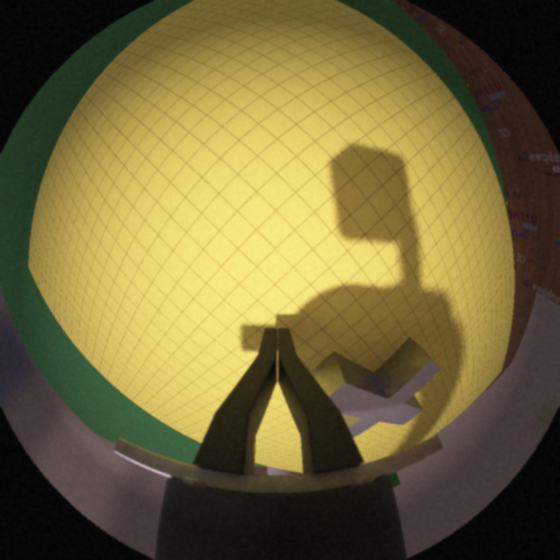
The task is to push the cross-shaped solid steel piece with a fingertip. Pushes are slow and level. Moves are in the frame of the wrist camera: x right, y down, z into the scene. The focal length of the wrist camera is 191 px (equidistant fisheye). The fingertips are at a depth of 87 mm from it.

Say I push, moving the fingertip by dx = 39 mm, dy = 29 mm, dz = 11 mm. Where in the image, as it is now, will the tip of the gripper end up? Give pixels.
(343, 380)

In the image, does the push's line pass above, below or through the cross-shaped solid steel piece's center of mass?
Through it

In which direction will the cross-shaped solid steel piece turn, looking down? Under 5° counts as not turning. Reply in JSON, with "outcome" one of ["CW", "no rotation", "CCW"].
{"outcome": "no rotation"}
